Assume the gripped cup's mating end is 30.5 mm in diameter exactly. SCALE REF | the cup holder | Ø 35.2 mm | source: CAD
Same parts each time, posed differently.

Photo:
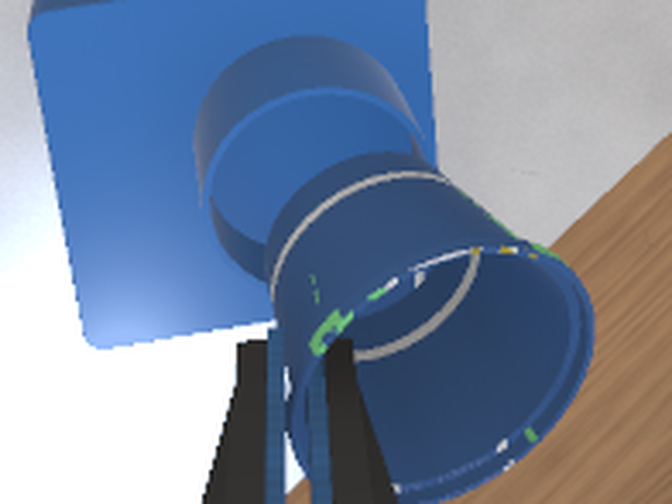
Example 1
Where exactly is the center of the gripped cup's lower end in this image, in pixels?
(361, 238)

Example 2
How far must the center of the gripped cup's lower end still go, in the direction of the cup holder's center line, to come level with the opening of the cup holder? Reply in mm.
12.6 mm

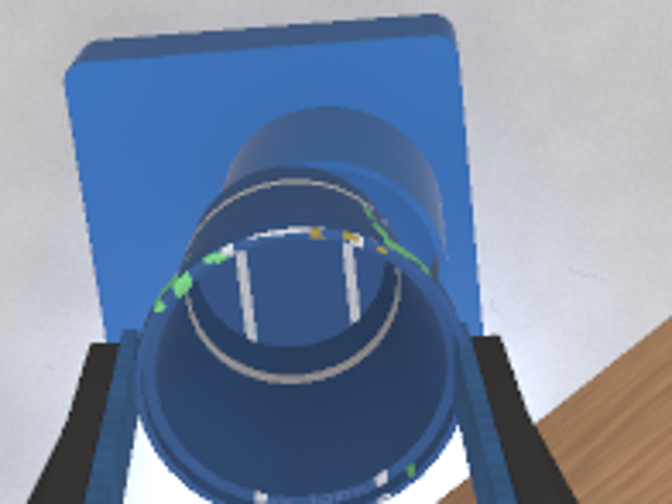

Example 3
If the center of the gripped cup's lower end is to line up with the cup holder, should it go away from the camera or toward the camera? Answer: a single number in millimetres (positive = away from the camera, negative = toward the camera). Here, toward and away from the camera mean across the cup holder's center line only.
+4.0

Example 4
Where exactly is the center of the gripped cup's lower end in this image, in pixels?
(290, 258)

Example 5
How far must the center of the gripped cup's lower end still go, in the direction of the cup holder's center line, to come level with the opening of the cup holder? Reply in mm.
4.2 mm

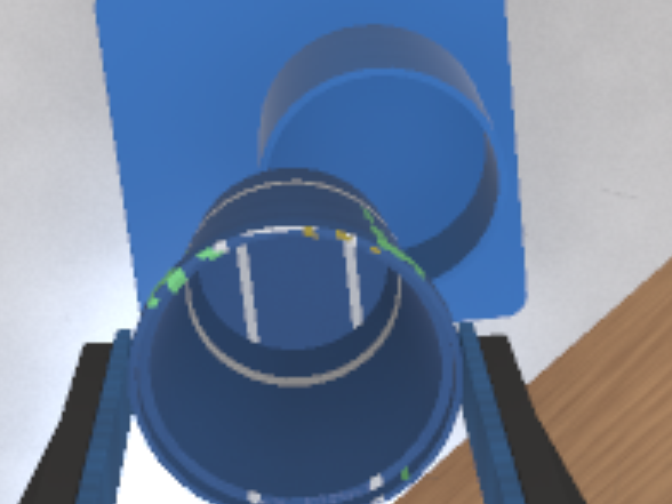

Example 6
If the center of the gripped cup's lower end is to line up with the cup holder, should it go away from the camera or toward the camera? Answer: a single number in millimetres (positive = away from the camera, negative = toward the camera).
-9.6

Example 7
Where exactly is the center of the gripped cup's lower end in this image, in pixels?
(292, 261)

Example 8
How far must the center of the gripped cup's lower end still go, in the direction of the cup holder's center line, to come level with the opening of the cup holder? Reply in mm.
2.6 mm

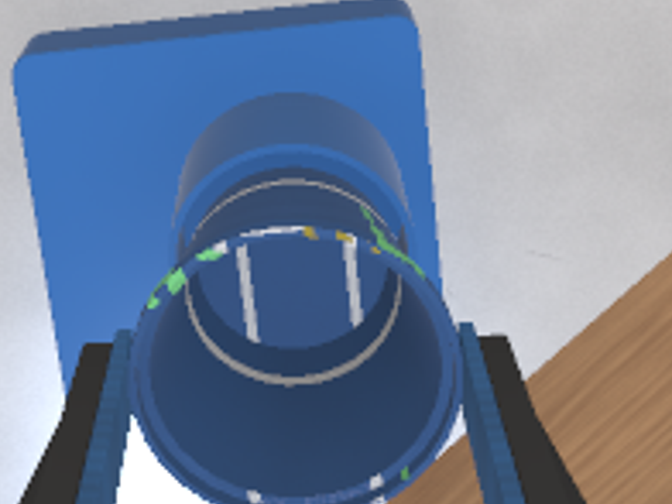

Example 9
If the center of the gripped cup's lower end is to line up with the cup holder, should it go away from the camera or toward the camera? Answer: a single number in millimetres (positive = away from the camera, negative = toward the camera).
+0.1

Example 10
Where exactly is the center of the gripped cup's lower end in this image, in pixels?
(292, 260)

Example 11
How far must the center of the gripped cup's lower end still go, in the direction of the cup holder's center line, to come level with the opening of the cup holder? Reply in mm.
0.2 mm

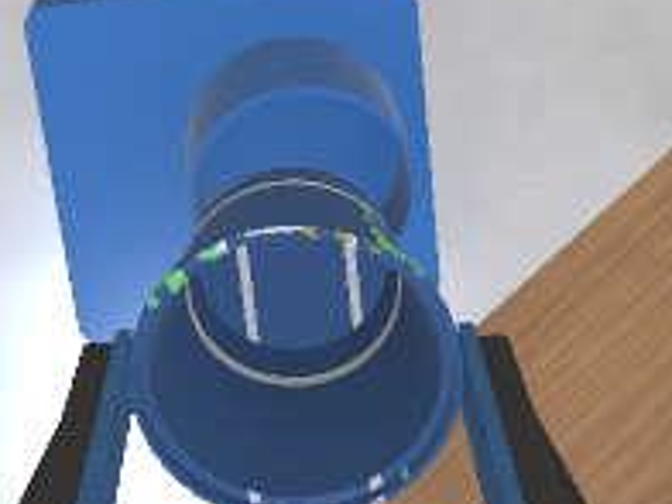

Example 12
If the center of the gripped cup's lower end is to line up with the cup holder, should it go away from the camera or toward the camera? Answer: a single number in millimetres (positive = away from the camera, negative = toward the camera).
-3.7

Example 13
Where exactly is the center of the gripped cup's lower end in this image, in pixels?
(292, 260)

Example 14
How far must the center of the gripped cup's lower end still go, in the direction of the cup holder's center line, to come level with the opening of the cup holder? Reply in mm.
12.1 mm
